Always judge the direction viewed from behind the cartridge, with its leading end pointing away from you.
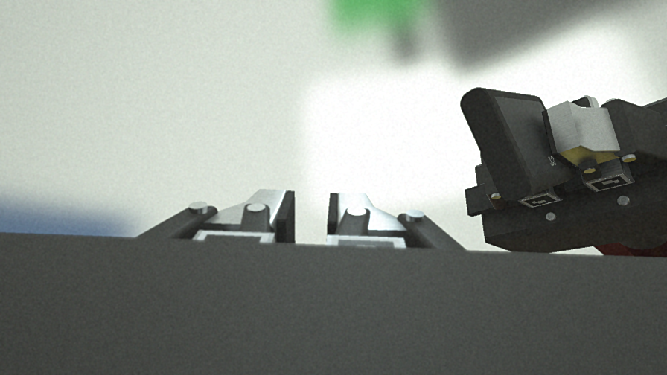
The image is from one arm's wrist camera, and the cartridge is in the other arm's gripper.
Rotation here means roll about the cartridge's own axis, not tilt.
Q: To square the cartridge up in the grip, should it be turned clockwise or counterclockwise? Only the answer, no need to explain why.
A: counterclockwise

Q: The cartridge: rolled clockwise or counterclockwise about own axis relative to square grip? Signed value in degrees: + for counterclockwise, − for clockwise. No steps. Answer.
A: -5
